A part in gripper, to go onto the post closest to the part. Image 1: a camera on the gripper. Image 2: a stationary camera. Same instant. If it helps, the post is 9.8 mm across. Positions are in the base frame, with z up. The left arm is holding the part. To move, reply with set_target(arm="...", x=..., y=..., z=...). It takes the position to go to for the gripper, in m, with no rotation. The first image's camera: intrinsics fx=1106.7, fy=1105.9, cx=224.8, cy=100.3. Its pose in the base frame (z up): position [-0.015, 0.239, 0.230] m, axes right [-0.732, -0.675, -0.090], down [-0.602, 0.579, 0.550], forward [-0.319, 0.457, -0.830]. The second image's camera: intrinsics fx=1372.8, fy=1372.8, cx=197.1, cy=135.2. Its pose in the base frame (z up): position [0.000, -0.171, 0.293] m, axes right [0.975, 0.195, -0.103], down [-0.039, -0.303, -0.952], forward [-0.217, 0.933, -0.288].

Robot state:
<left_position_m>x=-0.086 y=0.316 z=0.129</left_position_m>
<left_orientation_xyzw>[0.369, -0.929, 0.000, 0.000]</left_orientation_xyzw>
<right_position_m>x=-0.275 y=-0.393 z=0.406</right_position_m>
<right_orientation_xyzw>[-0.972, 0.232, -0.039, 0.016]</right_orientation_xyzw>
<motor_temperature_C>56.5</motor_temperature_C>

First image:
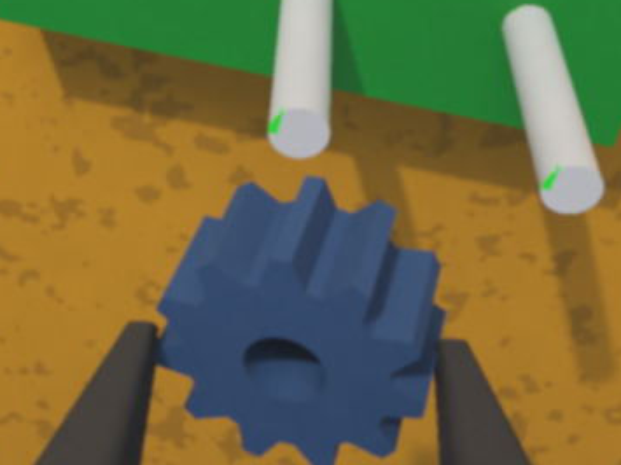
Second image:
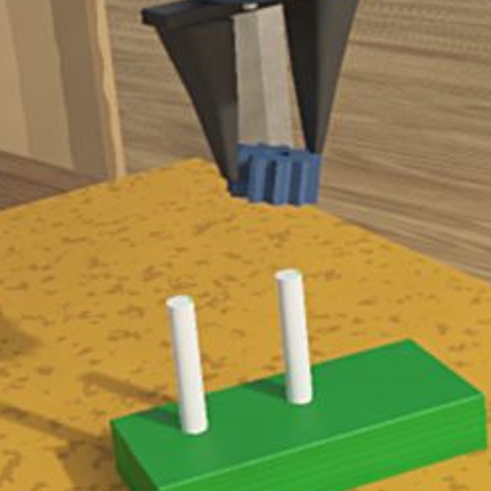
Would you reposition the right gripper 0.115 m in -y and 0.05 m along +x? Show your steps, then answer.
Now at x=-0.275 y=-0.393 z=0.406
Move by x=0.050 y=-0.115 z=0.000
x: -0.275 + 0.050 = -0.225
y: -0.393 - 0.115 = -0.508
z: 0.406 + 0.000 = 0.406
Final answer: set_target(arm="right", x=-0.225, y=-0.508, z=0.406)
